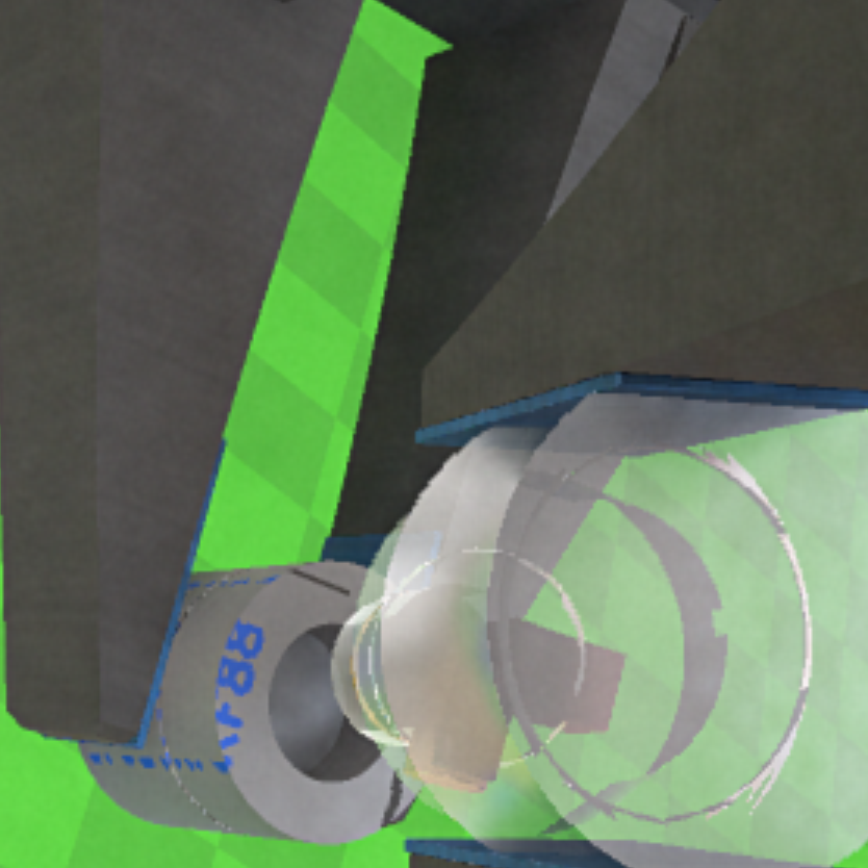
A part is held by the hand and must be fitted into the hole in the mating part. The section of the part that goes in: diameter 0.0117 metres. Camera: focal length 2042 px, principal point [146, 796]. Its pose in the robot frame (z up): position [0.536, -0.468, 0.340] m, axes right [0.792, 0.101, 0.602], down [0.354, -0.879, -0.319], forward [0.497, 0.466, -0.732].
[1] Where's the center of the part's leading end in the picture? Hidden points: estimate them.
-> [397, 671]
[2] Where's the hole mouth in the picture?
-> [334, 703]
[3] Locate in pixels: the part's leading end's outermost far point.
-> [462, 671]
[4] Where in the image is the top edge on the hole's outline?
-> [335, 623]
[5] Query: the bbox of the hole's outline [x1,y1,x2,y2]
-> [268, 623, 397, 782]
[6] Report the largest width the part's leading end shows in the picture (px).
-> 142
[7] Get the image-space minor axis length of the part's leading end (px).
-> 130
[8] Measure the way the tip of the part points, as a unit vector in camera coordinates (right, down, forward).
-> [-0.29, 0.00, 0.96]
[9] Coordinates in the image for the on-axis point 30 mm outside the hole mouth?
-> [591, 707]
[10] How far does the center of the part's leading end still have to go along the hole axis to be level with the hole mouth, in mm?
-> 8.4 mm
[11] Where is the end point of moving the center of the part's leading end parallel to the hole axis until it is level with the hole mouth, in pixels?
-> [333, 671]
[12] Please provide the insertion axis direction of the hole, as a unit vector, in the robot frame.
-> [0.00, 0.39, -0.92]
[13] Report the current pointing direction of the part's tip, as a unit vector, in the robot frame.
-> [0.25, 0.42, -0.88]
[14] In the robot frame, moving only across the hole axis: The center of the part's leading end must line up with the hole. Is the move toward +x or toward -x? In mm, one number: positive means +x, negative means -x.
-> +1.0
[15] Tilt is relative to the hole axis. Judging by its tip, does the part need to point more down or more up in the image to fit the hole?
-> up
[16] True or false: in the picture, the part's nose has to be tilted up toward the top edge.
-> True
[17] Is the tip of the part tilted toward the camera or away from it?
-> away
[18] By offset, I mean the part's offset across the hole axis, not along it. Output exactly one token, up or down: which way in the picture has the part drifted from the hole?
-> up
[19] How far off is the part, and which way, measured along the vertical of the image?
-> 2.6 mm toward the top
